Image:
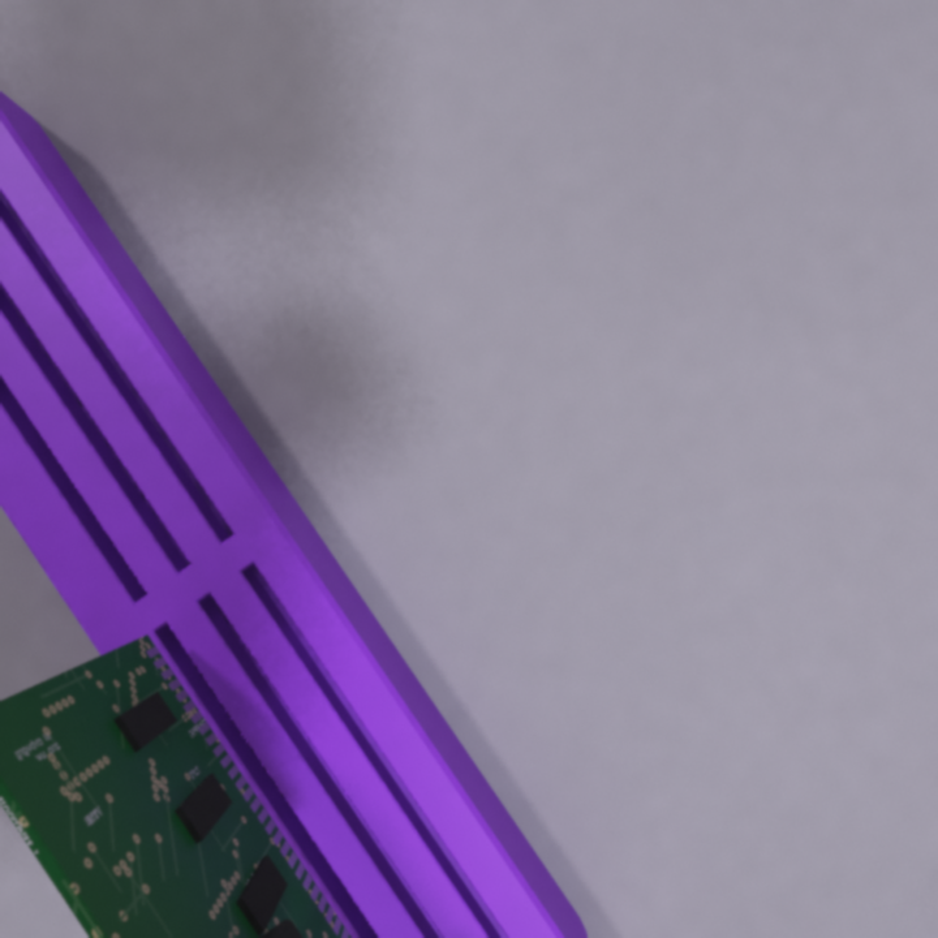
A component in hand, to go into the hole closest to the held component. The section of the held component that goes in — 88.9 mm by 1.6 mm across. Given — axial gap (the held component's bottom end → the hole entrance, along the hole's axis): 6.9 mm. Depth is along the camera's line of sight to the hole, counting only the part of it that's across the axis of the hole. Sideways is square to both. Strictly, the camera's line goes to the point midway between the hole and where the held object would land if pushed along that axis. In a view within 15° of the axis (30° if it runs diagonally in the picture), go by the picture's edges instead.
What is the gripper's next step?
It's lined up and straight, so push it straight in.
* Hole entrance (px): (313, 856)
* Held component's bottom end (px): (304, 875)
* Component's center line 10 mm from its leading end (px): (289, 909)
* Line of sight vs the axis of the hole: 26°
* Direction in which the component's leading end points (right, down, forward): [0.02, 0.02, 1.00]
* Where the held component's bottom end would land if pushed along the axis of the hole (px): (314, 855)
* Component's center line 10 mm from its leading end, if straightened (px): (289, 909)
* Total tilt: 0°
